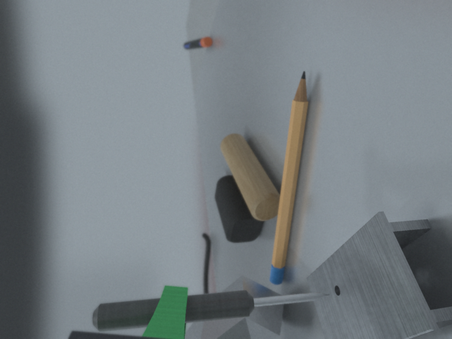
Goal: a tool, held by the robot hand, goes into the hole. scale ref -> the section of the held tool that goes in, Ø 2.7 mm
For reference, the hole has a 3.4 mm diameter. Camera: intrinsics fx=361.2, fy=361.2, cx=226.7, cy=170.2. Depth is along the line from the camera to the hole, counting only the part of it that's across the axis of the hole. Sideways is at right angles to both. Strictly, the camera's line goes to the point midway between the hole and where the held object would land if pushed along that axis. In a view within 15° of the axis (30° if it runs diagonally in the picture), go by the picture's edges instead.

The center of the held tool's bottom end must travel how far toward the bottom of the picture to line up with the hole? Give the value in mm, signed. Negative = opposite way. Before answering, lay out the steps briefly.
Tip at (329, 295), hole at (337, 290)
Gap along the axis ≈ 1.8 mm
Pushed straight in, it lands at (334, 294)
Its miss has a component of 3.5 px toward the bottom of the picture
Scale that way ≈ 3.06 px/mm
Offset = 3.5 / 3.06 = 1.1 mm
=> -1.1

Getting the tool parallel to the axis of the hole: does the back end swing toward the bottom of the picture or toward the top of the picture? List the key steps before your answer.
Tip at (329, 295)
50 mm back along its center line: (186, 309)
If it were straight, that would be at (188, 314)
The difference has a component of 6.1 px toward the top of the picture
At about 3.29 px/mm, that's 6.1 / 3.29 = 1.9 mm
Its back end leans asin(1.9 / 50) = 2° that way, so its tip points toward the bottom of the picture
=> Down

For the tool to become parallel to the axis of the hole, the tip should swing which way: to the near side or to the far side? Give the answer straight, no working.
Far side

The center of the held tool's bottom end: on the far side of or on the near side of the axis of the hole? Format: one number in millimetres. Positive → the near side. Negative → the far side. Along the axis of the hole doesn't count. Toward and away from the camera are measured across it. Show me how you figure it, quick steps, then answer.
Tip at (329, 295), hole at (337, 290)
Gap along the axis ≈ 1.8 mm
Pushed straight in, it lands at (334, 294)
Its miss has a component of 4.0 px to the far side
Scale that way ≈ 1.45 px/mm
Offset = 4.0 / 1.45 = 2.8 mm
=> -2.8

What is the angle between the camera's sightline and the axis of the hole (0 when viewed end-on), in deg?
60

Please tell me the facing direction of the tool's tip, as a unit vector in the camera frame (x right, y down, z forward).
[0.99, -0.05, 0.12]

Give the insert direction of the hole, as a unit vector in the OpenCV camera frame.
[0.96, -0.03, 0.26]
